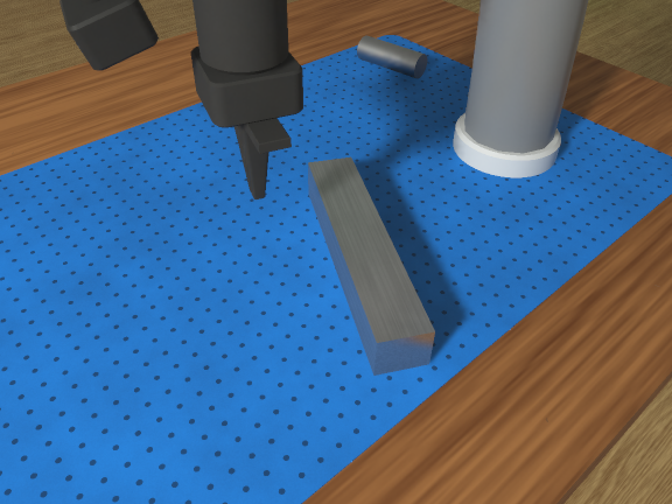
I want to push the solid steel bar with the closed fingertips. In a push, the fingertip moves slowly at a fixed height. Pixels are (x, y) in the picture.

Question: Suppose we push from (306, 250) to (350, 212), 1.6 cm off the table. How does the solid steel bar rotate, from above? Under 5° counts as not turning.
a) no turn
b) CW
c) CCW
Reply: b
